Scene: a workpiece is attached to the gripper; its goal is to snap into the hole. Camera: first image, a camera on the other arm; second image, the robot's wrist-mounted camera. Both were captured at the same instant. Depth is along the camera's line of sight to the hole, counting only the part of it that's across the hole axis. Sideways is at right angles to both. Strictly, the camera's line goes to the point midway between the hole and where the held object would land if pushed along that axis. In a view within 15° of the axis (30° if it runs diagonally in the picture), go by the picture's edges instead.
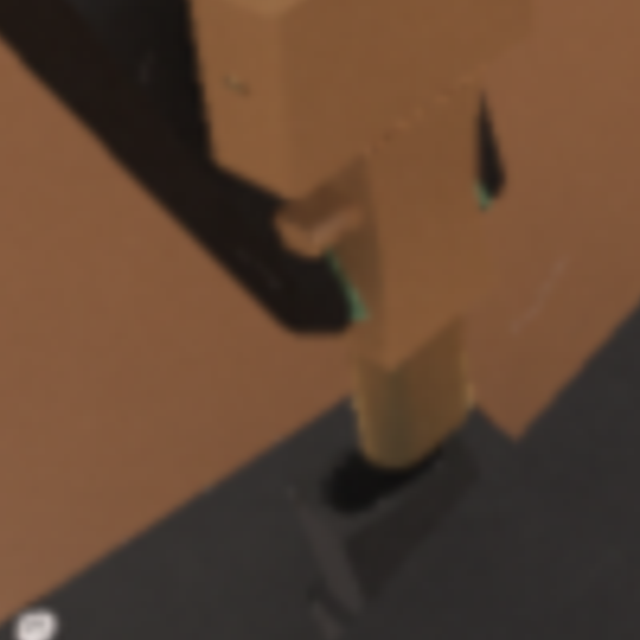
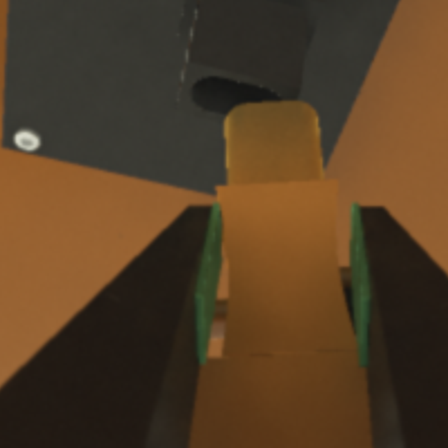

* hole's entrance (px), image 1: (380, 469)
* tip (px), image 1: (416, 427)
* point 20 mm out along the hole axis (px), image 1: (333, 333)
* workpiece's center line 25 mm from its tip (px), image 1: (395, 235)
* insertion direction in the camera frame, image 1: [0.10, 0.73, 0.68]
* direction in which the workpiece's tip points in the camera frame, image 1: [-0.03, 0.79, 0.62]
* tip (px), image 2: (271, 117)
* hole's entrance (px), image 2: (236, 100)
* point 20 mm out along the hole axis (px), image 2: (220, 205)
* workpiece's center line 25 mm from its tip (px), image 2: (281, 260)
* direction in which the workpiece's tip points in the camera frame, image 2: [-0.03, -0.81, 0.58]
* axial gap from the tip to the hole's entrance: 2 mm
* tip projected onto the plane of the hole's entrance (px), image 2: (272, 107)
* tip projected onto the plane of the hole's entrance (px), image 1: (421, 440)
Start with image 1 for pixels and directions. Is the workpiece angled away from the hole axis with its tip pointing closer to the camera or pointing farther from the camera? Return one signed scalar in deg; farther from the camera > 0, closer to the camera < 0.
-2
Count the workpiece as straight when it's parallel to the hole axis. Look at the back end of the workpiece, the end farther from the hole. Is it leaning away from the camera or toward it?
Away
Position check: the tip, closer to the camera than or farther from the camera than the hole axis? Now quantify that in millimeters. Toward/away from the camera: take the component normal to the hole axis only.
2 mm farther
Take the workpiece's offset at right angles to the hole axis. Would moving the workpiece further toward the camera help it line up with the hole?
Yes
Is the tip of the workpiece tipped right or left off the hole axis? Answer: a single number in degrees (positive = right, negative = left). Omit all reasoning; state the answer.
-8
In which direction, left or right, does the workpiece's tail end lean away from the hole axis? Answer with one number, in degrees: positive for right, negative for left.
8
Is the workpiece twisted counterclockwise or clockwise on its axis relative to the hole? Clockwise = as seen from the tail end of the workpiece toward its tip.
counterclockwise
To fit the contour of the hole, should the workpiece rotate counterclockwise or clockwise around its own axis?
clockwise
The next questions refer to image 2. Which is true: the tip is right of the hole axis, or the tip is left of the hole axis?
right
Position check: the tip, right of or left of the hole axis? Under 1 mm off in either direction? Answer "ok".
right
